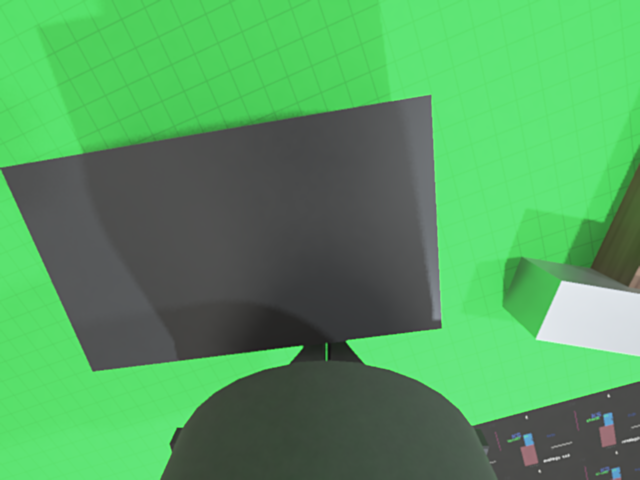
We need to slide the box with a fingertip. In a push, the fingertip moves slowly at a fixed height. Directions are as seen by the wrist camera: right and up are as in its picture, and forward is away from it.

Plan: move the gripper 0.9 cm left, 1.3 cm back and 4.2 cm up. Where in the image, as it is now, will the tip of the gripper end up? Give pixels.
(304, 245)

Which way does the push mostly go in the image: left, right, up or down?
up

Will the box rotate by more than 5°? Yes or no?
Yes

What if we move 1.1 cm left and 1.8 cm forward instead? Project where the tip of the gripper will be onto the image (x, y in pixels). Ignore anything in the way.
(302, 330)
